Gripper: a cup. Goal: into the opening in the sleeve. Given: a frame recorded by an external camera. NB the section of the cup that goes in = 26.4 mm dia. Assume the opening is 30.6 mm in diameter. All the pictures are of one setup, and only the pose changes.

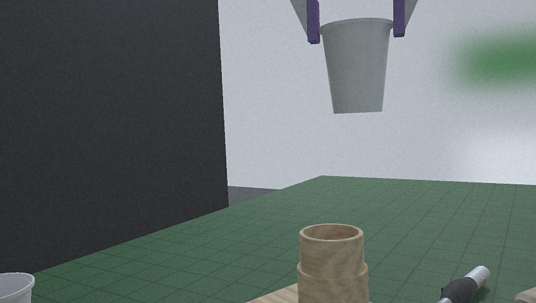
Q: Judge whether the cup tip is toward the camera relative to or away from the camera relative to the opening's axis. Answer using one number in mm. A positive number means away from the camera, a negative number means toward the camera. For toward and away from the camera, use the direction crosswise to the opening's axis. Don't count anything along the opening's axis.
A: 9.4
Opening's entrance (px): (330, 231)
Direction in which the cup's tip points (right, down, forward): [0.04, 1.00, 0.08]

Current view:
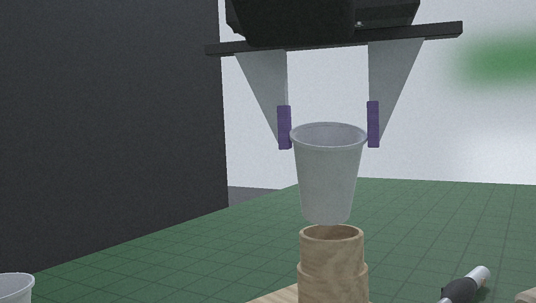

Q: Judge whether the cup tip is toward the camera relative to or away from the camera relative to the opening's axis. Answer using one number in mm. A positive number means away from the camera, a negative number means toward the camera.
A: 1.5
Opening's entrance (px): (330, 231)
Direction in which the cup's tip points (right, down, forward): [0.02, 0.93, 0.37]

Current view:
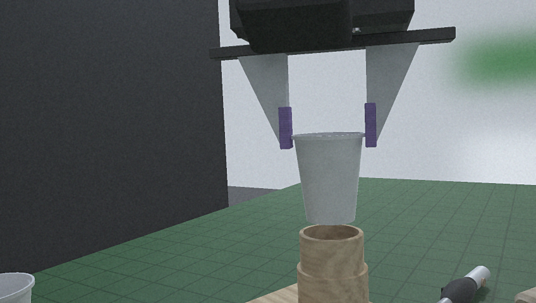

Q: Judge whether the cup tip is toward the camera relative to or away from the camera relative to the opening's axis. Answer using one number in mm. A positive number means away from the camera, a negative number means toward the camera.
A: 0.0
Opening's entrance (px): (330, 231)
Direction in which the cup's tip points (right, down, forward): [0.04, 1.00, 0.09]

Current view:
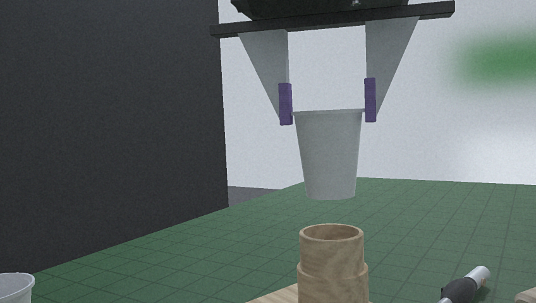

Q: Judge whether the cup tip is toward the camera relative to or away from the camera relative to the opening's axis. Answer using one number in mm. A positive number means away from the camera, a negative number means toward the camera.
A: 2.0
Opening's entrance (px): (330, 231)
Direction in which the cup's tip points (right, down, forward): [0.05, 1.00, 0.09]

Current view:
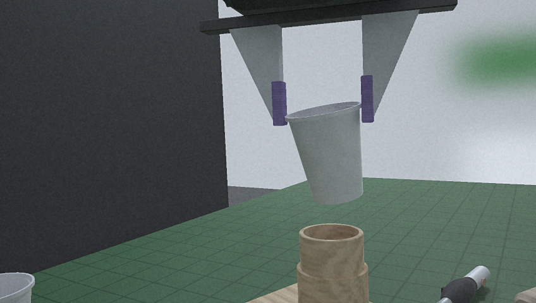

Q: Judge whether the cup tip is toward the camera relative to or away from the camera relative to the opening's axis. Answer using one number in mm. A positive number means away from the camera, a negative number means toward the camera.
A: -5.4
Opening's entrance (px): (330, 231)
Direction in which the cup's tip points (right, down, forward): [0.20, 0.96, 0.19]

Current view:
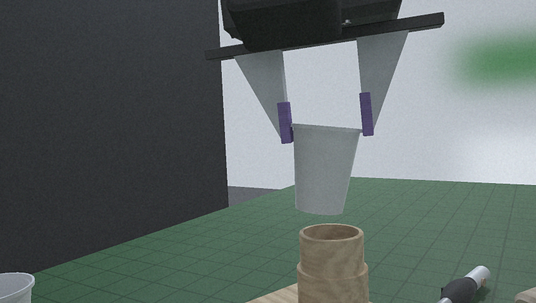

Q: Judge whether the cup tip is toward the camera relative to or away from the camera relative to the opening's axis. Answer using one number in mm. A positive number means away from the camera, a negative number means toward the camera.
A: 4.1
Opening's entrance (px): (330, 231)
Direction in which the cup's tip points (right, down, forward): [-0.08, 0.99, 0.08]
